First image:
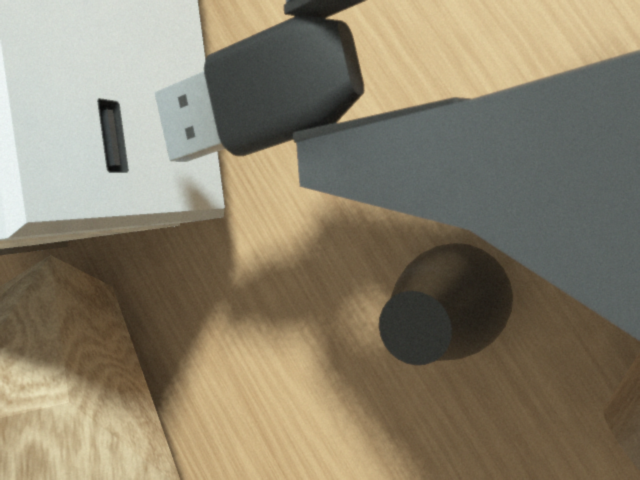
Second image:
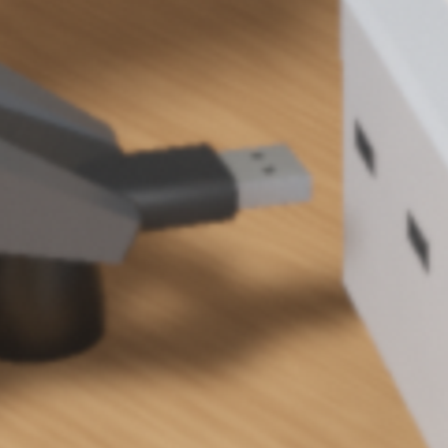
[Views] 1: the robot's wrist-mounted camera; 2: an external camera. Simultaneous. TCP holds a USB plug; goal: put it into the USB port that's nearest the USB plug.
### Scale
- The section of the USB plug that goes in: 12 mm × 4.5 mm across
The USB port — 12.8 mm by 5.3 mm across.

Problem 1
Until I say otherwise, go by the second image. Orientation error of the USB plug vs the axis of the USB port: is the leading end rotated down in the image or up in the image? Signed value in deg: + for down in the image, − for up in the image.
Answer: -1

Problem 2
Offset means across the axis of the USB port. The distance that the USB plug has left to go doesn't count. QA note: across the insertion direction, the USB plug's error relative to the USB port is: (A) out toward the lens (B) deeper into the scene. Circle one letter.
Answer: B

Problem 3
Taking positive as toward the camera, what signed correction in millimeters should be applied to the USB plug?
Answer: +1.4 mm

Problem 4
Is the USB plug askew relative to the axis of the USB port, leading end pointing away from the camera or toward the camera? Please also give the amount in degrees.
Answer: Away, 7 deg

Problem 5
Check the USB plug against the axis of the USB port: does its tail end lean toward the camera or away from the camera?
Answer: Toward

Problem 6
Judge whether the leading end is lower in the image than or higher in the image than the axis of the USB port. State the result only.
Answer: Lower

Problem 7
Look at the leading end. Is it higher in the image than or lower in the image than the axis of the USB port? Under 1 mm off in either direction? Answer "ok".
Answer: Lower
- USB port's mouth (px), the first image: (113, 136)
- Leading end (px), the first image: (170, 127)
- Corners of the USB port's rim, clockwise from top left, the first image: (96, 97), (119, 101), (129, 173), (106, 172)
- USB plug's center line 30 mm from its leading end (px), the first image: (320, 69)
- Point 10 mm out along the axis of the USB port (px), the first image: (158, 126)
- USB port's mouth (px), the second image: (364, 147)
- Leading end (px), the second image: (299, 171)
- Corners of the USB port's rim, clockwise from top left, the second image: (354, 114), (374, 149), (374, 181), (354, 145)
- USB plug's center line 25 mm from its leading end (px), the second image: (137, 191)
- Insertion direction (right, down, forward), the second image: [0.94, -0.11, 0.33]
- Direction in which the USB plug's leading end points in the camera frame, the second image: [0.89, -0.12, 0.44]
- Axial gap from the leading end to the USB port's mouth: 10.0 mm
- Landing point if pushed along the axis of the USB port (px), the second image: (364, 165)
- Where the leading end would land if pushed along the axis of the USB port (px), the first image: (125, 137)

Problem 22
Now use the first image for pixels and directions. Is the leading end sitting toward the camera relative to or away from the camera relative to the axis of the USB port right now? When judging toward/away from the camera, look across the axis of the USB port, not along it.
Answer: Away
